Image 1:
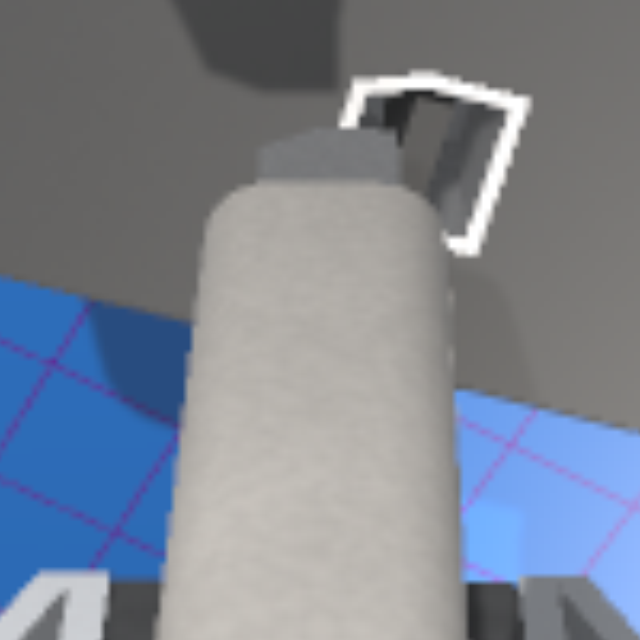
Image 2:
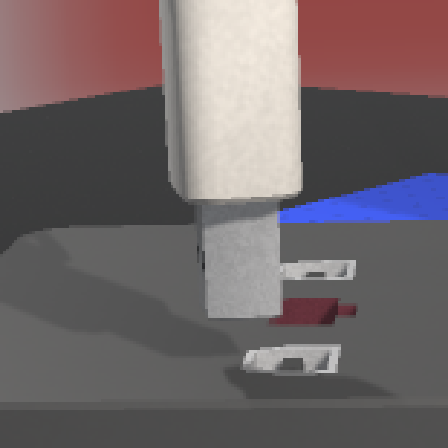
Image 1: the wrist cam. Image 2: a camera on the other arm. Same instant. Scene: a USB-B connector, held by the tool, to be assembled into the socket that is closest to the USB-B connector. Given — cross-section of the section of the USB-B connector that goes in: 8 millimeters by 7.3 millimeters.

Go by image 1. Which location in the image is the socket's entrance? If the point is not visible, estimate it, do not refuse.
(419, 157)
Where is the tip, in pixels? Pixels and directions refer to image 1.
(328, 192)
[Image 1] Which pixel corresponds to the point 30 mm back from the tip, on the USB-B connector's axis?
(317, 529)
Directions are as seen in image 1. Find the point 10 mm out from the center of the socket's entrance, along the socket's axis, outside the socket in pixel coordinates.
(423, 247)
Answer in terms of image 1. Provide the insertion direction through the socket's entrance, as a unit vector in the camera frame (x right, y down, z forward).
[0.01, -0.41, 0.91]
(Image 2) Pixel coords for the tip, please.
(239, 311)
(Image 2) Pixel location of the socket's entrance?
(291, 359)
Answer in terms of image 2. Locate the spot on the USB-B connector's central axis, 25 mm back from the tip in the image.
(228, 51)
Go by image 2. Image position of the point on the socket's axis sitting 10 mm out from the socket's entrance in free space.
(288, 262)
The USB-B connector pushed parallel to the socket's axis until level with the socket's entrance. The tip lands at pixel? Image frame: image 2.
(241, 362)
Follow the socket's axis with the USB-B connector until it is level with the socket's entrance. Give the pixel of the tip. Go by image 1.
(329, 146)
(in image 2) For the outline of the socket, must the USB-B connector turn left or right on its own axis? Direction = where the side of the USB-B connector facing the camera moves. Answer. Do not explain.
left
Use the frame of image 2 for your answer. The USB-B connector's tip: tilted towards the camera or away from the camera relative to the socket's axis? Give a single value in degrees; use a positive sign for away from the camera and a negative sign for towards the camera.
0
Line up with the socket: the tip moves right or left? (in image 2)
right
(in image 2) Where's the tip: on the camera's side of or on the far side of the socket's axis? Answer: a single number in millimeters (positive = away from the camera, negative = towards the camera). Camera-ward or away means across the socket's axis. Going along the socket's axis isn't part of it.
-0.3
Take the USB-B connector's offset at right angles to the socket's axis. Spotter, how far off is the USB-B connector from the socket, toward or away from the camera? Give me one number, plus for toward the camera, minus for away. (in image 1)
+0.7 mm
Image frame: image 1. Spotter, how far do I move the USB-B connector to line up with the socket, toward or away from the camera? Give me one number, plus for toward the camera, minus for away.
-0.7 mm
